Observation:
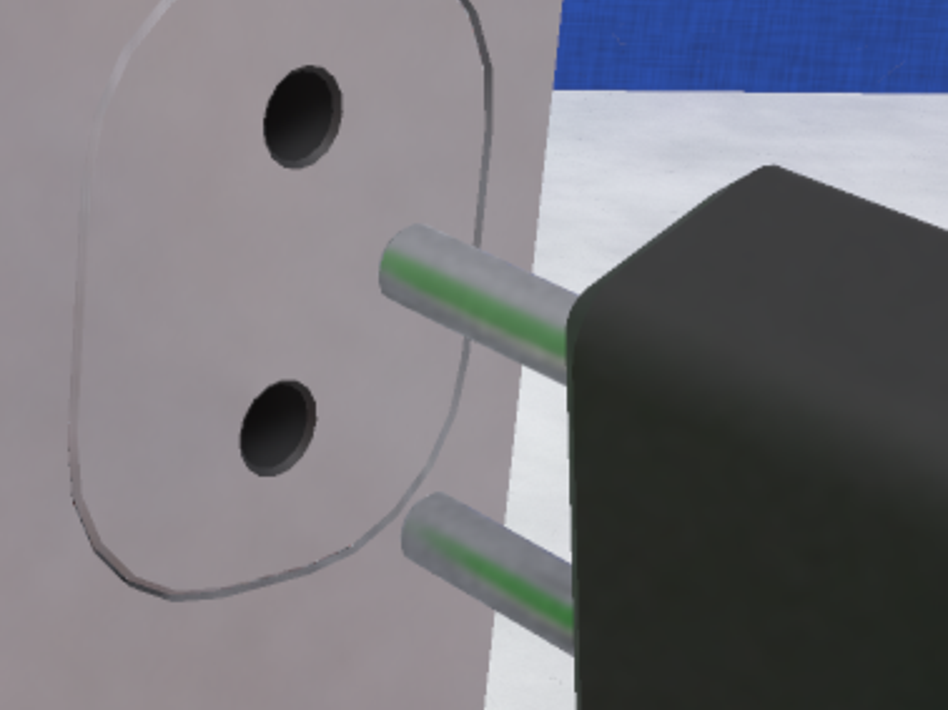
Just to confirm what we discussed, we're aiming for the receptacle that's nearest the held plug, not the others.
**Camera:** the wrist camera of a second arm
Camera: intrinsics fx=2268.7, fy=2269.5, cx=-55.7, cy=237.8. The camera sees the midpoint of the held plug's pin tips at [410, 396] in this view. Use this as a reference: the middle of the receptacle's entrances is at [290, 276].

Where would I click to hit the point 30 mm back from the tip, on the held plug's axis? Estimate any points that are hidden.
[906, 658]

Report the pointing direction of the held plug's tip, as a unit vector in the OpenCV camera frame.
[-0.62, -0.35, 0.70]

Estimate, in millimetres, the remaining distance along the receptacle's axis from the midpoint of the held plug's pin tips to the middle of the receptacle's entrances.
10 mm

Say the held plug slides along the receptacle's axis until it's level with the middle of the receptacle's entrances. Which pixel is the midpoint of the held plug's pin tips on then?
[284, 343]

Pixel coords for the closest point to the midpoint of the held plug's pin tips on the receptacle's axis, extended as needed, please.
[418, 324]

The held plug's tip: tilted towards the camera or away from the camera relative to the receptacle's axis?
Towards

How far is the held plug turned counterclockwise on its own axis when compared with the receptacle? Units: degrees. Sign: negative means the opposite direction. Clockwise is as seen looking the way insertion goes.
21

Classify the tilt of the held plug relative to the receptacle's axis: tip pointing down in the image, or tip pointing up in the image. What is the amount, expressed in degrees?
Up, 5°

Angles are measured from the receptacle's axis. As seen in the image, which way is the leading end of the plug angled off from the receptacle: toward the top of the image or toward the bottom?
top

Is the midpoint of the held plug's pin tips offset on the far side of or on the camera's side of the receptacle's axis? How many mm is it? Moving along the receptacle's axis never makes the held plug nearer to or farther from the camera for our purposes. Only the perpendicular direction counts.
Far side, 2 mm
